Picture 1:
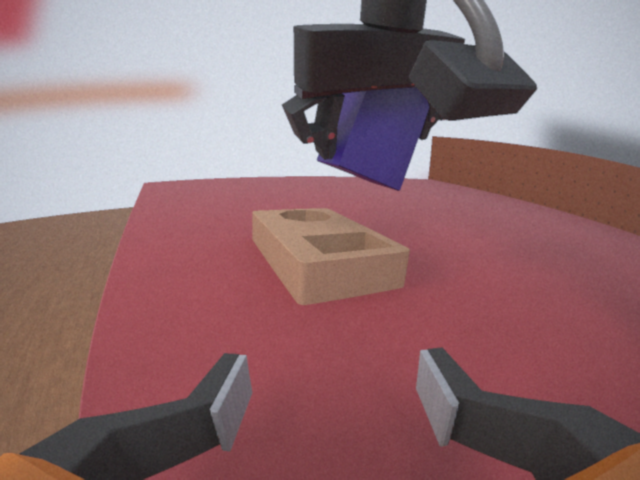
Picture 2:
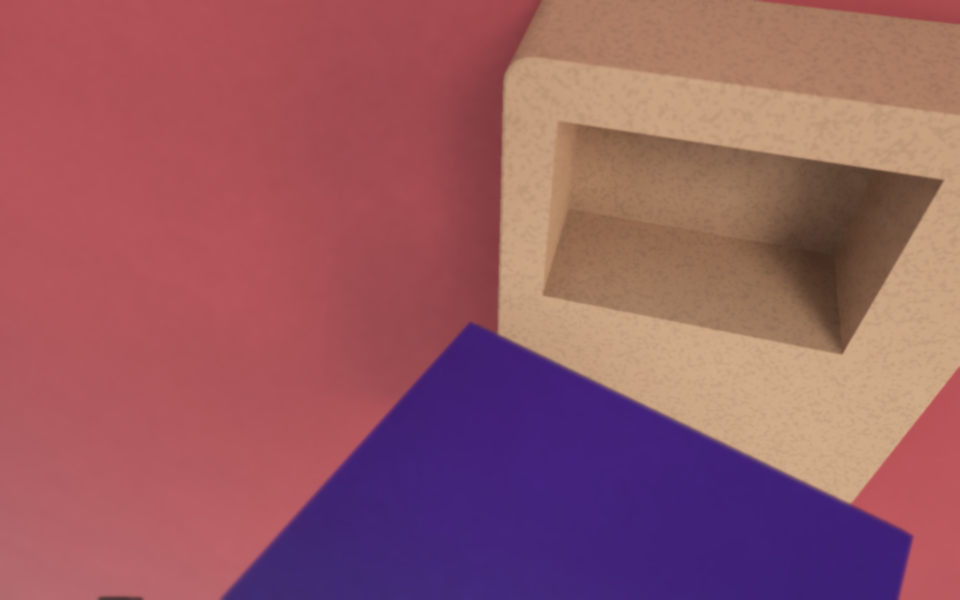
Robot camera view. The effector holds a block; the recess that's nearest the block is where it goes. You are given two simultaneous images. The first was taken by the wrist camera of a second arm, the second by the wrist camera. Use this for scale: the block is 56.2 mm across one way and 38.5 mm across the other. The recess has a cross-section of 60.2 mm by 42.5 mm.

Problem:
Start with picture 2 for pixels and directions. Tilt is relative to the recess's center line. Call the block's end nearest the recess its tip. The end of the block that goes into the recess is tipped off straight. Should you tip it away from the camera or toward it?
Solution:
toward

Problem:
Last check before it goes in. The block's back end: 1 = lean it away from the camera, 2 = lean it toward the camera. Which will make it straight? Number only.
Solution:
1

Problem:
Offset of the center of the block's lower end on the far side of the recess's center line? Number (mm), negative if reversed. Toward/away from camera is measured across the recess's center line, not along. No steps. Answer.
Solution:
2

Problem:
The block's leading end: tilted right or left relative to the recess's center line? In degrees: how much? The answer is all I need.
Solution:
Right, 17 degrees

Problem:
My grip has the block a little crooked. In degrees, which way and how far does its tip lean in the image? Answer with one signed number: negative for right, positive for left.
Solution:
-17°

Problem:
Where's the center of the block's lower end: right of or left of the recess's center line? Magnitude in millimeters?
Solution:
Left, 6 mm

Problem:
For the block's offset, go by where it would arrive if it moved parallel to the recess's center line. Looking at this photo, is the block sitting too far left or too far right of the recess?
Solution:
It's sitting too far left.
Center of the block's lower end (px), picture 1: [357, 175]
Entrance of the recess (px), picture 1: [347, 241]
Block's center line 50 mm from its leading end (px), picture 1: [379, 115]
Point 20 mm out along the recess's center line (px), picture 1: [349, 216]
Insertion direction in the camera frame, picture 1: [-0.06, 0.95, 0.30]
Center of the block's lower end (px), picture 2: [641, 491]
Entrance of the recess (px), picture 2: [711, 246]
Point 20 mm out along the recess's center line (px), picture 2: [704, 326]
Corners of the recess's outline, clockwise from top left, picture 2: [557, 120], [944, 179], [842, 354], [542, 295]
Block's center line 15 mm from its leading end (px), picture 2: [592, 580]
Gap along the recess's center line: 51 mm
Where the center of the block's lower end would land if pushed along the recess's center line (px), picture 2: [674, 253]
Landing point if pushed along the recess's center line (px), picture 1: [352, 239]
